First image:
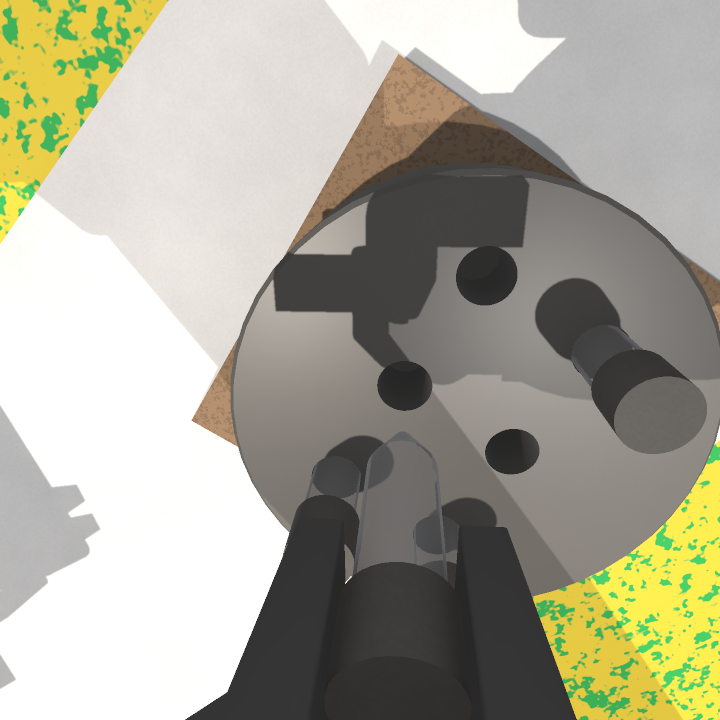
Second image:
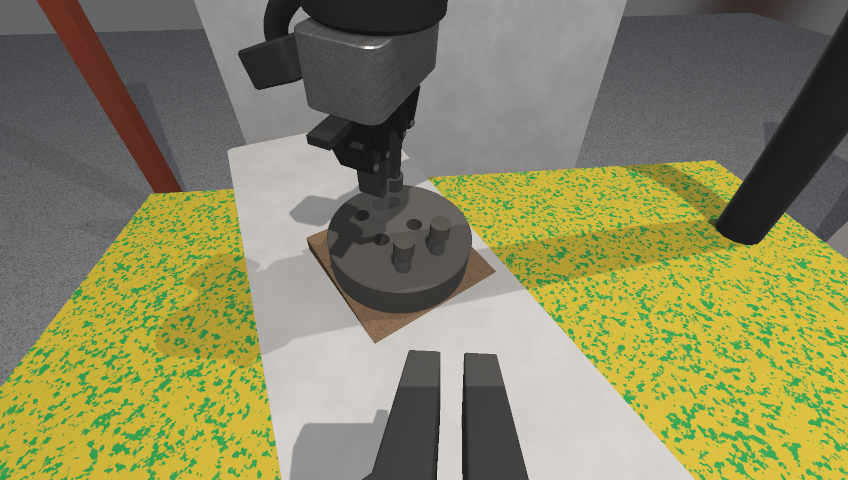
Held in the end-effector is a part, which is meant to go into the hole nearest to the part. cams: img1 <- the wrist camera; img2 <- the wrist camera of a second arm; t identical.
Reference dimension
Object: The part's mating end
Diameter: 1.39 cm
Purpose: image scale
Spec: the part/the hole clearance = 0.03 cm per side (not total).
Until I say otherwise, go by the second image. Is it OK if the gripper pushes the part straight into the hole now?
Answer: Yes. It's lined up and straight, so push it straight in.
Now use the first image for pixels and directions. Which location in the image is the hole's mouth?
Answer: (404, 386)
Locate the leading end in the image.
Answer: (402, 438)
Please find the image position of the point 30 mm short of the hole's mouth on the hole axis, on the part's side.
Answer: (403, 447)
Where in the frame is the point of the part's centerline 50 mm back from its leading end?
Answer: (398, 640)
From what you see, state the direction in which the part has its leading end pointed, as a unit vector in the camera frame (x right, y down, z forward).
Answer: [0.09, -0.38, 0.92]
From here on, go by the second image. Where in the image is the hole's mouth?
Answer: (381, 239)
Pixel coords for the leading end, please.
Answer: (380, 218)
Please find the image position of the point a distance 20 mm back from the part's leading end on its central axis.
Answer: (379, 200)
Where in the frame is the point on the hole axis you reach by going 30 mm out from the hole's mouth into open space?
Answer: (380, 215)
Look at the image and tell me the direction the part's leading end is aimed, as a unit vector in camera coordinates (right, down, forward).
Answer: [-0.07, 0.66, 0.75]
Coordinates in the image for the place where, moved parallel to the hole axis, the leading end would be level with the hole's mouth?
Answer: (380, 239)
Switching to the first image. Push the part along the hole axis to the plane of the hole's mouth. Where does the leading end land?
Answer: (404, 385)
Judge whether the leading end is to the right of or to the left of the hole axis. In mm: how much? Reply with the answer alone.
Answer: left, 0.2 mm
